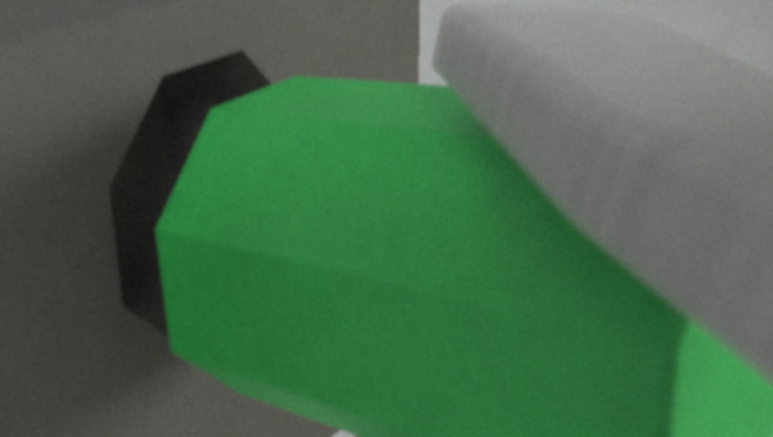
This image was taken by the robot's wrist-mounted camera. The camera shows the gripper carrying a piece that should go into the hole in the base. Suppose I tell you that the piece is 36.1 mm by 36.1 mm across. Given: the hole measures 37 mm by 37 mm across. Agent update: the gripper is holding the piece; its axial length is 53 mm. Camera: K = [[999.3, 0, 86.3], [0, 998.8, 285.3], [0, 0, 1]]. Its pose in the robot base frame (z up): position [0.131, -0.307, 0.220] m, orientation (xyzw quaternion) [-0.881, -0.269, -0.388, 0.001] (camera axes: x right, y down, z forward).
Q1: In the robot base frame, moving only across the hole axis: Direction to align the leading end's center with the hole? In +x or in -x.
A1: +x
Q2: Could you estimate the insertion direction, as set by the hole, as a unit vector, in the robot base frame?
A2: [0.00, 0.00, -1.00]
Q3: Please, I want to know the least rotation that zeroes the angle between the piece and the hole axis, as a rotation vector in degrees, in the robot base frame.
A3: [-1, 2, 0]
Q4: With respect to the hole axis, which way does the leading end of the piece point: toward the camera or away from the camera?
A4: away
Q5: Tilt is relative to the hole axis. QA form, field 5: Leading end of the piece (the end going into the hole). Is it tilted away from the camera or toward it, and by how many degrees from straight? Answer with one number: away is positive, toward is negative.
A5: 2°
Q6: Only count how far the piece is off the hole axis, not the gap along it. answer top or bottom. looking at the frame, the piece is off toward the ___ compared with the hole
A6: bottom
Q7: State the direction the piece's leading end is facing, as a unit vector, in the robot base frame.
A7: [0.03, 0.01, -1.00]
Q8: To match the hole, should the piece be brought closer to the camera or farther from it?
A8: Farther
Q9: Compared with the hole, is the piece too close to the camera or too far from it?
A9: Too close
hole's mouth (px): (214, 202)
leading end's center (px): (261, 236)
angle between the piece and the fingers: 43 degrees
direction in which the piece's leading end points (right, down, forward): [-0.66, -0.20, 0.72]
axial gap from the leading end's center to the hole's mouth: 11 mm
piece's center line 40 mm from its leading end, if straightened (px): (603, 310)
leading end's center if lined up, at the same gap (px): (281, 215)
